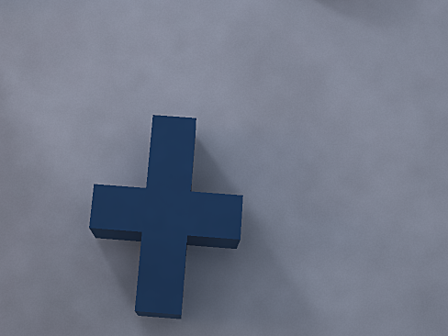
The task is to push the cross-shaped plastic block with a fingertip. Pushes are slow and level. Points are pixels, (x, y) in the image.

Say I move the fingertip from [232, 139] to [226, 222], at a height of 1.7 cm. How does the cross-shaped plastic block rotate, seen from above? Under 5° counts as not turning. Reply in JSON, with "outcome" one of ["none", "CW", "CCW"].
{"outcome": "CW"}
